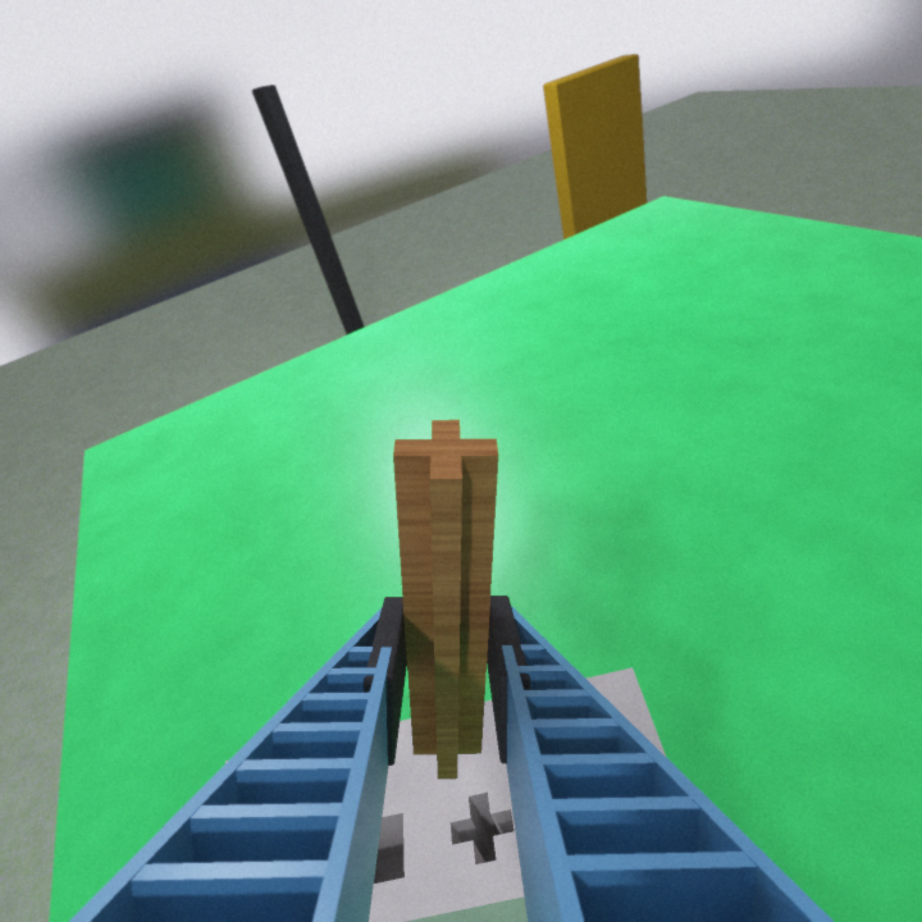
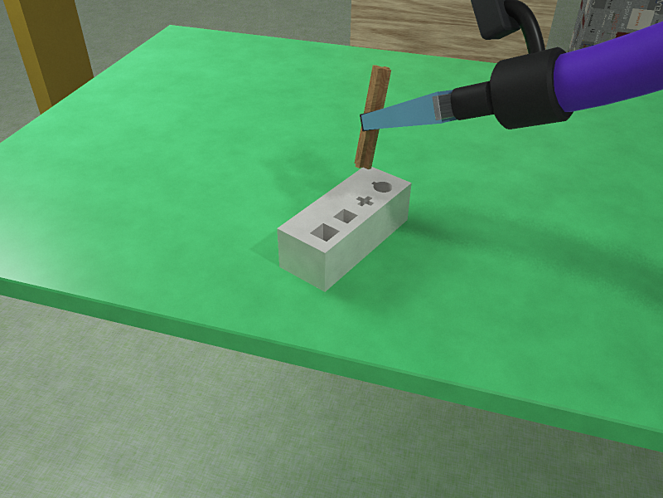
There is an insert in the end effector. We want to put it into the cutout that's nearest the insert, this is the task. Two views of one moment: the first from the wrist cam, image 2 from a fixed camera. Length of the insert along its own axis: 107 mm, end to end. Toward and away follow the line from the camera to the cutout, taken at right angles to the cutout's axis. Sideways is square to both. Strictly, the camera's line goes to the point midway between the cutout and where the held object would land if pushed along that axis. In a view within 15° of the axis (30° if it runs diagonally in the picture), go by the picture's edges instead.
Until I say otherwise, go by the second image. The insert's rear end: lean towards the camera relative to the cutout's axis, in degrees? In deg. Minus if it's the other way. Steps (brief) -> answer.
If it were straight, the insert would be seen about 58° from end-on
It's seen about 71° from end-on
Its rear end leans 71 - 58 = 13° away from the camera, so its lower end points towards the camera
Final answer: -13
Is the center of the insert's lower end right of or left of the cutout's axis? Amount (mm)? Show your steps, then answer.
Lower end at (362, 166), cutout at (364, 201)
Gap along the axis ≈ 44.5 mm
Pushed straight in, it lands at (361, 199)
Its miss has a component of 4.0 px left
Scale that way ≈ 0.87 px/mm
Offset = 4.0 / 0.87 = 4.6 mm
Final answer: 4.6 mm left
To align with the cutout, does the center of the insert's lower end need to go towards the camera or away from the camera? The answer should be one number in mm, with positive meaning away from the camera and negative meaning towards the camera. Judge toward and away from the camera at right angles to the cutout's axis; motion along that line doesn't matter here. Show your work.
The second image: lower end at (362, 166), cutout at (364, 201)
The first image: lower end at (447, 744), cutout at (481, 827)
Let g be the gap along the axis, d the offset away from the second image's camera, and s the offset to the right in the second image
s ≈ -4.5 mm
In the second image it looks 38.4 mm out along the axis: 0.82 g + 0.57 d = 38.4
In the first image it looks 2.3 mm across the axis (right is positive): 0.98 d + 0.2 s = 2.3
Solving: g = 44.6 mm, d = 3.3 mm
Final answer: -3.3
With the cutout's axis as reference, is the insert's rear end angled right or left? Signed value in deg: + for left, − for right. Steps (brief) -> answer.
Lower end at (362, 166)
50 mm back along its center line: (371, 122)
If it were straight, that would be at (364, 125)
The difference has a component of 6.4 px right
At about 0.95 px/mm, that's 6.4 / 0.95 = 6.7 mm
Its rear end leans asin(6.7 / 50) = 8° that way, so its lower end points left
Final answer: -8
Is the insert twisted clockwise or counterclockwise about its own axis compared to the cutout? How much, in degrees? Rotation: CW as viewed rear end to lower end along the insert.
4° clockwise
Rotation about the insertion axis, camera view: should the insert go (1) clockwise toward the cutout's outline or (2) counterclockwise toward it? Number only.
2
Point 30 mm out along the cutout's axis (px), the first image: (460, 786)
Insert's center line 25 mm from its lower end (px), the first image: (447, 695)
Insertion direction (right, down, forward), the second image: [-0.01, 0.77, 0.63]
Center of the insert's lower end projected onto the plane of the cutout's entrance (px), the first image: (480, 809)
